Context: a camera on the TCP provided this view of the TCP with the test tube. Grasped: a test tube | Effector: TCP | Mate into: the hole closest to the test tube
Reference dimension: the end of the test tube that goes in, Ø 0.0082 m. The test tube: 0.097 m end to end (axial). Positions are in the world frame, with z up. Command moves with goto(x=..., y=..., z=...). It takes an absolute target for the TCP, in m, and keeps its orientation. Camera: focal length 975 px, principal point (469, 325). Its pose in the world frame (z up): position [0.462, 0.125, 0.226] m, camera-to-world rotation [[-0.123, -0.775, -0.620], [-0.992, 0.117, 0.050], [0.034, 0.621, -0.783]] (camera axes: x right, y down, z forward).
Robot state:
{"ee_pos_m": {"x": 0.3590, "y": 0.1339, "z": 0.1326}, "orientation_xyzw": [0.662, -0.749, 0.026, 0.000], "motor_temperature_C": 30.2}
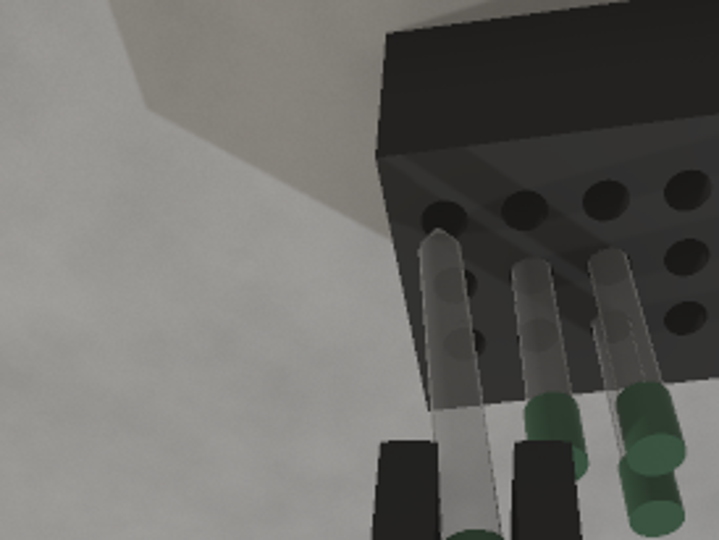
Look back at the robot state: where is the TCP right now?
{"x": 0.3590, "y": 0.1339, "z": 0.1326}

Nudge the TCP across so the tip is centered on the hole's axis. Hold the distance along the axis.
goto(x=0.3614, y=0.1322, z=0.1326)
